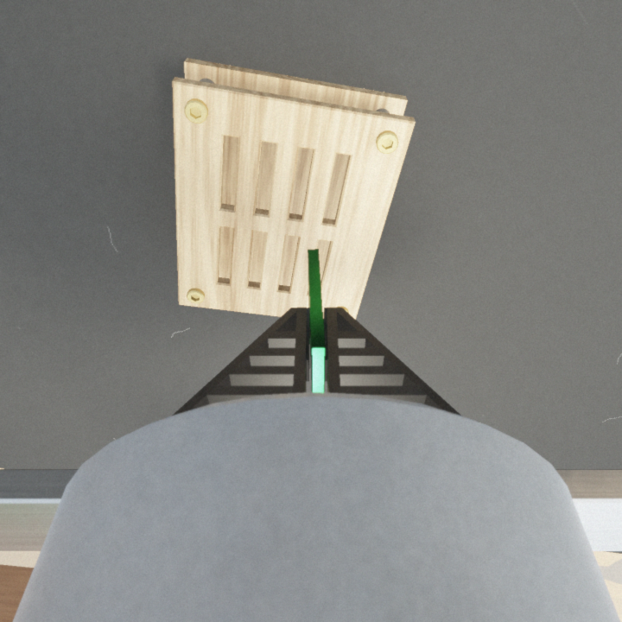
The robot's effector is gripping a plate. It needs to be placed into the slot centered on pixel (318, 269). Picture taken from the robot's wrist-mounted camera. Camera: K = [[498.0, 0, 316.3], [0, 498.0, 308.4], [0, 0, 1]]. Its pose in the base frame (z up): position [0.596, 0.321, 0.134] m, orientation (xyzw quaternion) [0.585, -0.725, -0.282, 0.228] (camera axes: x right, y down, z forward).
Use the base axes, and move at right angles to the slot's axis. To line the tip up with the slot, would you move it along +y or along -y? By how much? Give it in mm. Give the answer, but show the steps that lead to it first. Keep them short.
Move right ≈ 1.6 mm, along [-0.21, -0.98, 0.00]
Move to the far side ≈ 3.5 mm, along [-0.98, 0.21, 0.00]
y: 1.6 × -0.98 + 3.5 × 0.21 = -0.8 mm
Final answer: -y, 0.8 mm

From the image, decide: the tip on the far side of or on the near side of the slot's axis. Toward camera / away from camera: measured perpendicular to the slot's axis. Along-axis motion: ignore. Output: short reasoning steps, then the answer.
Tip at (313, 277), slot at (318, 269)
Gap along the axis ≈ 8.1 mm
Pushed straight in, it lands at (313, 260)
Its miss has a component of 9.6 px to the near side
Scale that way ≈ 2.72 px/mm
Offset = 9.6 / 2.72 = 3.5 mm
Final answer: Near side

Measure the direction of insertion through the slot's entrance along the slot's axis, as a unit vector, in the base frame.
[0.00, 0.00, -1.00]

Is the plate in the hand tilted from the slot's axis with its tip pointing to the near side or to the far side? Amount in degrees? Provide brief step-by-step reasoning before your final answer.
Tip at (313, 277)
30 mm back along its center line: (317, 358)
If it were straight, that would be at (312, 358)
The difference has a component of 0.3 px to the far side
At about 2.86 px/mm, that's 0.3 / 2.86 = 0.1 mm
Its rear end leans asin(0.1 / 30) = 0° that way
Final answer: 0°

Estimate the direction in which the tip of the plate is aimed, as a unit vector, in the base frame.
[0.01, 0.04, -1.00]

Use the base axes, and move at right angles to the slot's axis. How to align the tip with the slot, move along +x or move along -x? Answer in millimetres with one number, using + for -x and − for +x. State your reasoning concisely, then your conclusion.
Move right ≈ 1.6 mm, along [-0.21, -0.98, 0.00]
Move to the far side ≈ 3.5 mm, along [-0.98, 0.21, 0.00]
x: 1.6 × -0.21 + 3.5 × -0.98 = -3.8 mm
Final answer: 3.8

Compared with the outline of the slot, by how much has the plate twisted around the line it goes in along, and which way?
Anticlockwise, 9°.

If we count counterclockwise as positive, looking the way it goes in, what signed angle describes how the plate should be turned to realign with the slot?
-9°

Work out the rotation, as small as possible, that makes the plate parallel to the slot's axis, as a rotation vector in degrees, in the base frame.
[-2, 1, 0]
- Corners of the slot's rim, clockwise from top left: (318, 240), (331, 242), (319, 296), (307, 294)
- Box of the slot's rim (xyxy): [307, 240, 331, 296]
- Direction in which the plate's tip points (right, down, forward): [-0.04, -0.68, 0.73]
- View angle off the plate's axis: 39°
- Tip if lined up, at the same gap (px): (319, 287)
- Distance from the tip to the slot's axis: 3.9 mm
